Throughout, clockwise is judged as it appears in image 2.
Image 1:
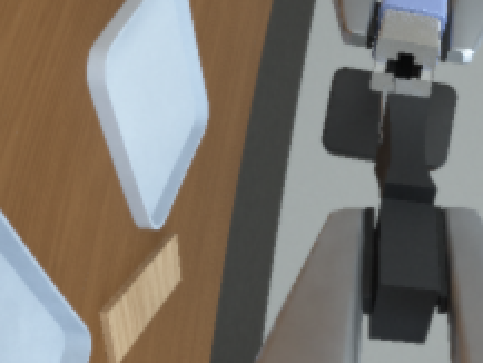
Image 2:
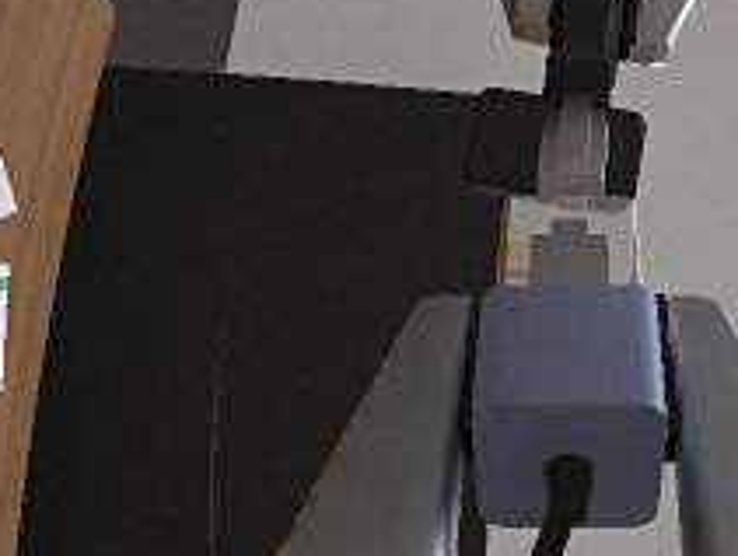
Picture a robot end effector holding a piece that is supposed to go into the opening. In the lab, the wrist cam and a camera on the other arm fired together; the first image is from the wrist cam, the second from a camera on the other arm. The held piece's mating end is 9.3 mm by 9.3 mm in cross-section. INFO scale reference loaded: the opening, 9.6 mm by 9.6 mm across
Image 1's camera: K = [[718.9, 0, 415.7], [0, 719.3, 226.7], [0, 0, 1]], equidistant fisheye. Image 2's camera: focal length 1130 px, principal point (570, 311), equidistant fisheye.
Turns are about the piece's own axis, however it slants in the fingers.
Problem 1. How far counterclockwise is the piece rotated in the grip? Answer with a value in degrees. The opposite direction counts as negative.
+10
